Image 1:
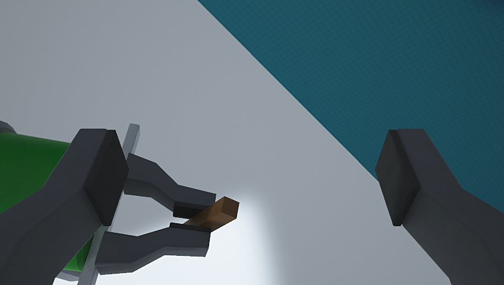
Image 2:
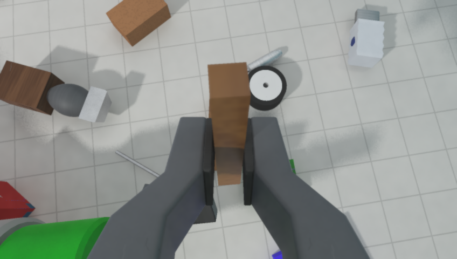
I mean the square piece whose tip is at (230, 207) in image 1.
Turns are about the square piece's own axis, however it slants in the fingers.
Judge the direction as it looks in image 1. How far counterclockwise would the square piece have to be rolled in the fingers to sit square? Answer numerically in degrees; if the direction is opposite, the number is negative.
+5
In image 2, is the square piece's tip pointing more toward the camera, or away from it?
away
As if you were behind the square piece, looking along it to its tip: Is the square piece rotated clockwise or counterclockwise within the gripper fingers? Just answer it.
counterclockwise
